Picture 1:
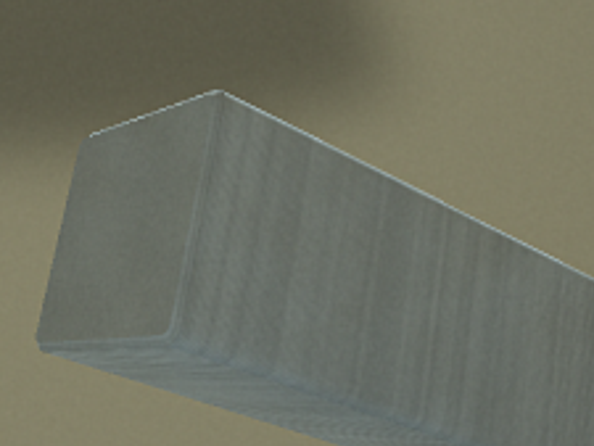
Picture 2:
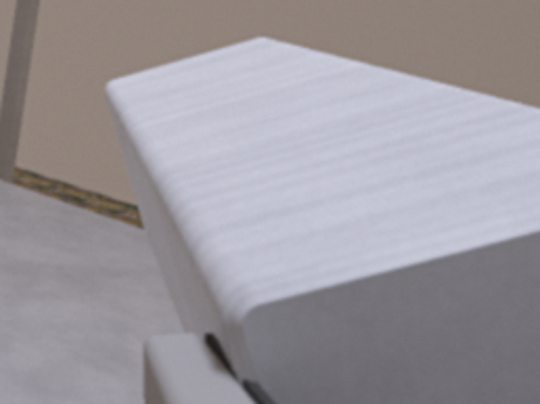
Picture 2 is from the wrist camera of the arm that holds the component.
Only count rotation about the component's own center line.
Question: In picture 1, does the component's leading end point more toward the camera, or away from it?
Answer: toward
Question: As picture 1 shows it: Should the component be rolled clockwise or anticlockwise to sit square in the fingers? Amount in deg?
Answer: 16° anticlockwise
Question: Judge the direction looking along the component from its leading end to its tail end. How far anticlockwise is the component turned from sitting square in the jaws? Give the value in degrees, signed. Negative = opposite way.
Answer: -16
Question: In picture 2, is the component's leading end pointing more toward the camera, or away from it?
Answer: away
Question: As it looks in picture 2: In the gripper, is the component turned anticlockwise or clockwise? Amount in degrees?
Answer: 16° anticlockwise
